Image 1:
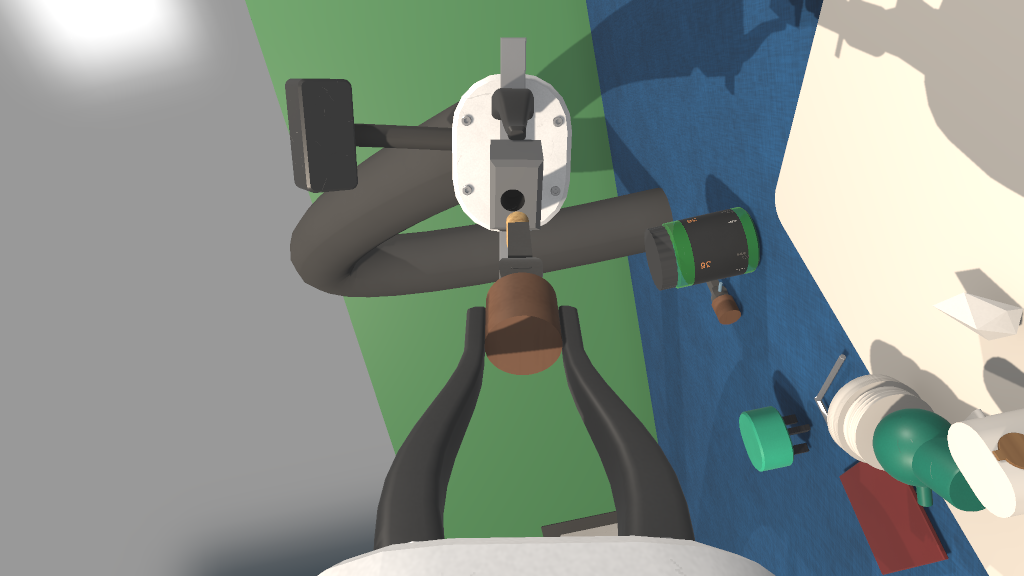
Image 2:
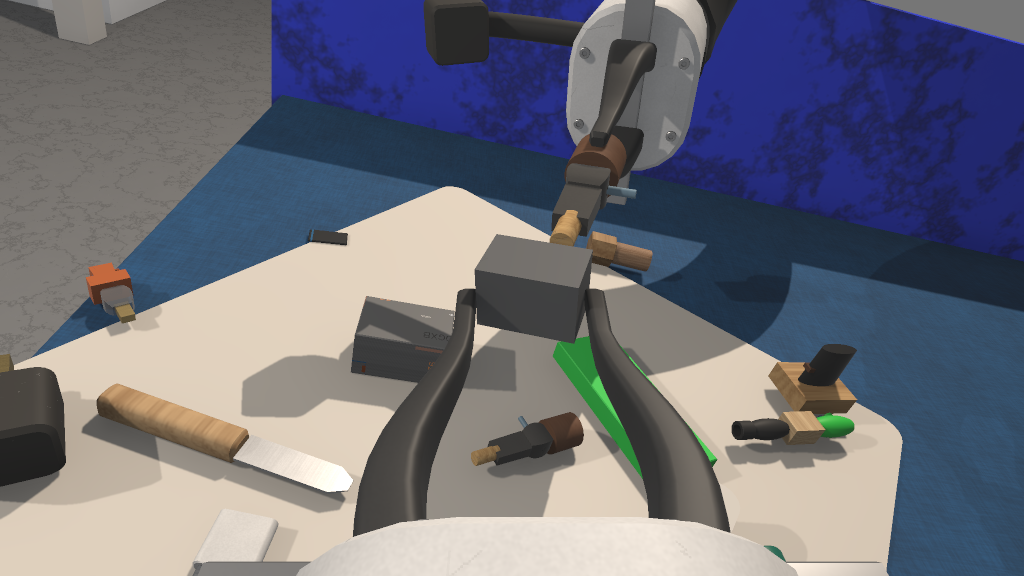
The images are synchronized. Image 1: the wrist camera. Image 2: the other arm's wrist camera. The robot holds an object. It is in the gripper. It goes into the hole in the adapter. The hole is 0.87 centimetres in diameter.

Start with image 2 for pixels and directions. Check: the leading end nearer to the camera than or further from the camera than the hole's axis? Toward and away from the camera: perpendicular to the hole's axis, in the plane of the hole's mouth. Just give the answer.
further
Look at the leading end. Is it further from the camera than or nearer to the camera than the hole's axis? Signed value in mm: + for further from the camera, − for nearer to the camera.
1.0
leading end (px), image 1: (517, 221)
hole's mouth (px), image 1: (512, 200)
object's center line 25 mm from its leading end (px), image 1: (519, 261)
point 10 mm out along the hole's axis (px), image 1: (513, 214)
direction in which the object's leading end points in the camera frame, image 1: [-0.02, -0.58, 0.81]
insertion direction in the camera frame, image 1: [-0.02, -0.58, 0.81]
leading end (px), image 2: (561, 243)
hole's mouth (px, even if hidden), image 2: (547, 262)
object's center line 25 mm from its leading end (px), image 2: (578, 204)
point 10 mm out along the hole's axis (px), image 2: (555, 244)
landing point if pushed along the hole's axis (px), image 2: (550, 267)
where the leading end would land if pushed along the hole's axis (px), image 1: (516, 202)
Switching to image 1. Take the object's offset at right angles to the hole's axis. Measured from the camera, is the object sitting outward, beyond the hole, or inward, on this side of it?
Outward
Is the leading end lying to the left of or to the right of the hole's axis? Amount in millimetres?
right, 1.3 mm
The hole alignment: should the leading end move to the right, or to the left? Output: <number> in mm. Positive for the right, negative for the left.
-1.3
